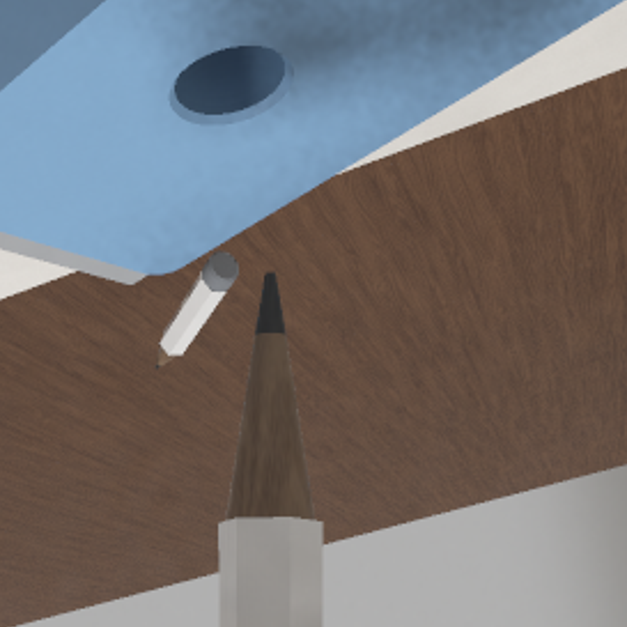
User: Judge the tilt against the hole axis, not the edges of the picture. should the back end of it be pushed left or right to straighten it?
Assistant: right

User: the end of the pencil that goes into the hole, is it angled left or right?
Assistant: right

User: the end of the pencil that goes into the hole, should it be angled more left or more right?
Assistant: left

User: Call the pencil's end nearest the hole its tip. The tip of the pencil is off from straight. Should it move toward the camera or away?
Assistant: away

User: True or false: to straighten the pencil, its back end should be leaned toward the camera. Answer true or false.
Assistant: true

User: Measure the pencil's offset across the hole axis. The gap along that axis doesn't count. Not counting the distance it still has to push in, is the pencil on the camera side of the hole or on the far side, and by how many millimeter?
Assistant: On the camera side, 0.9 mm.

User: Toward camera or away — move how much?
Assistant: 0.9 mm away from the camera.
